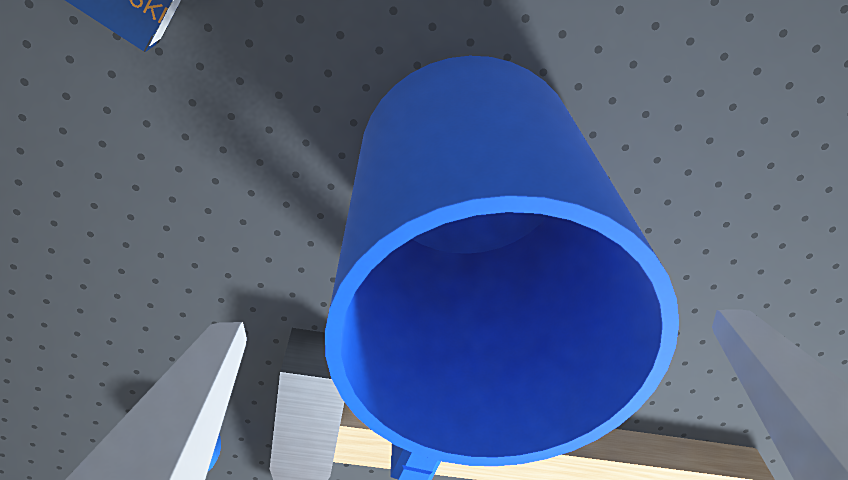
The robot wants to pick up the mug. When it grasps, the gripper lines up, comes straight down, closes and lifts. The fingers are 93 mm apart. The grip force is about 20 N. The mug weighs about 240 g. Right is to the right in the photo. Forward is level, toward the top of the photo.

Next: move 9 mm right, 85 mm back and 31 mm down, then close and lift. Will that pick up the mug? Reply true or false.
false

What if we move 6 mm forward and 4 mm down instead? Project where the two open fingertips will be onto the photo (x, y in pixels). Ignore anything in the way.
(244, 293) and (713, 281)

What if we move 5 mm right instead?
(269, 330) and (738, 318)

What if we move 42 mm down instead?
(283, 224) and (646, 215)

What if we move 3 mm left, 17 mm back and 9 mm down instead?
(252, 364) and (666, 354)
